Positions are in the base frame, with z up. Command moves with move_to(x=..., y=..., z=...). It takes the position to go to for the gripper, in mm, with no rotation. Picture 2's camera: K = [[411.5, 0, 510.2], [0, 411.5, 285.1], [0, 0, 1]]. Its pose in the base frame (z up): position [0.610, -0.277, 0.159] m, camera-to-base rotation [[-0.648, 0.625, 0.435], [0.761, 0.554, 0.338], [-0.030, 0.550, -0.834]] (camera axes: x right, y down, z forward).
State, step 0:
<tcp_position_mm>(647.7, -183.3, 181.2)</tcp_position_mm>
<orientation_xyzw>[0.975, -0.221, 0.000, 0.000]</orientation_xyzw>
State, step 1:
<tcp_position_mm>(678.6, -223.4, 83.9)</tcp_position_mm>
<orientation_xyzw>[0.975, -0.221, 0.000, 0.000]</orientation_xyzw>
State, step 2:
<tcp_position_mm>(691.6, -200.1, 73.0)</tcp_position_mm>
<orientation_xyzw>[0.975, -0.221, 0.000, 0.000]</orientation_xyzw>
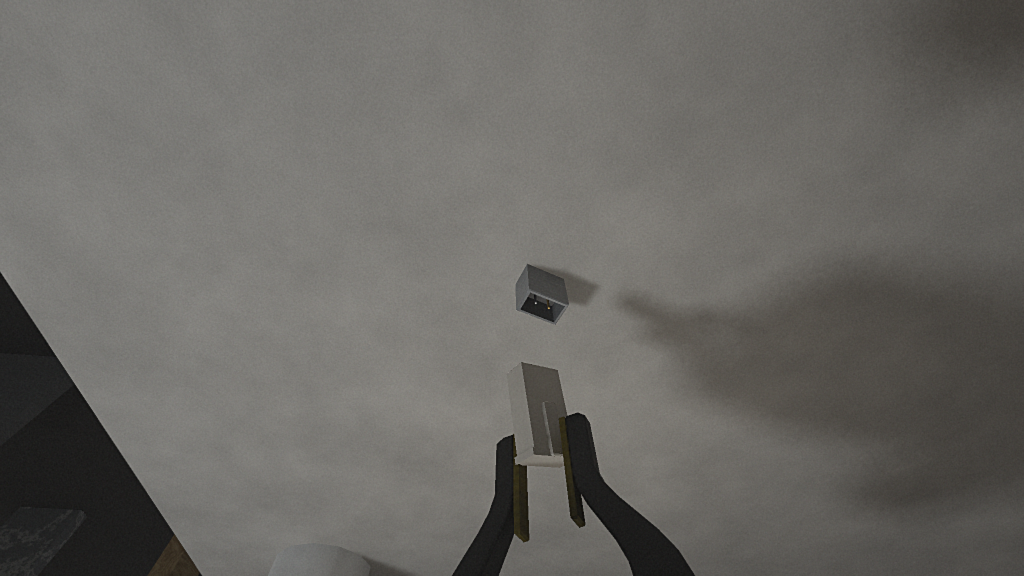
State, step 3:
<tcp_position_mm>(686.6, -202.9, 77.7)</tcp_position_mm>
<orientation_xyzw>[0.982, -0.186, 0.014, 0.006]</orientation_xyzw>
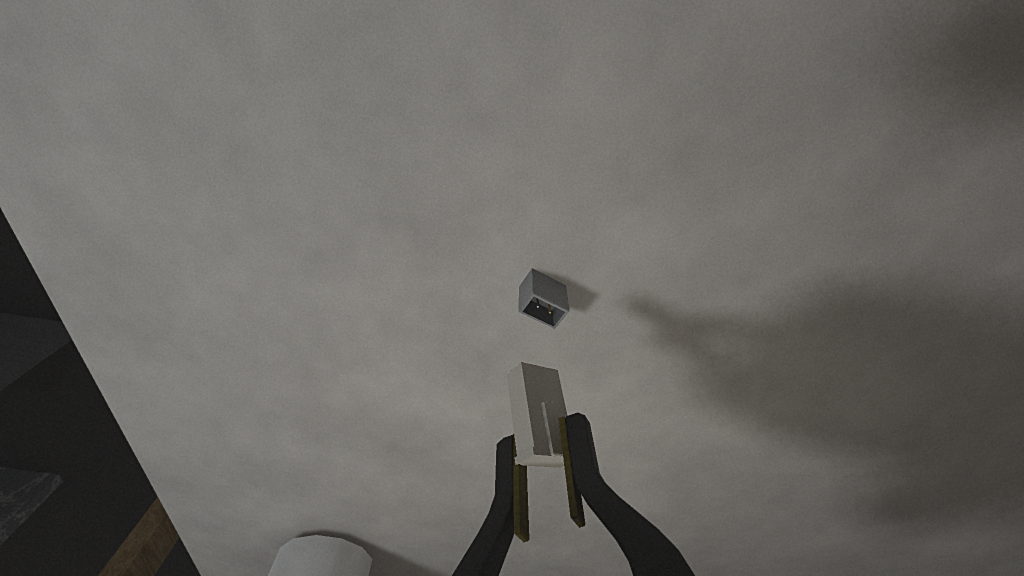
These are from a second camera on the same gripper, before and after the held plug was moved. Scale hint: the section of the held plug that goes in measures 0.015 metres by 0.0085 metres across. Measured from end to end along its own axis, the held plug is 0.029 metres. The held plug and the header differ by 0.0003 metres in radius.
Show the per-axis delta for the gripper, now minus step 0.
(38.9, -19.6, -103.5)

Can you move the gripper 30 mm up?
move_to(x=686.6, y=-202.9, z=107.7)
